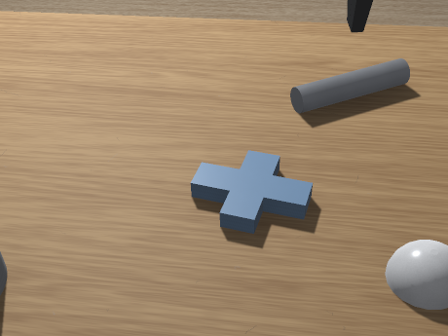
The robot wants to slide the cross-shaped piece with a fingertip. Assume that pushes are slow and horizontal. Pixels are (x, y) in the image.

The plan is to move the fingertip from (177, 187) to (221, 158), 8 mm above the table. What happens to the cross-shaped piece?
It slides, and turns clockwise by about 20° (seen from above).
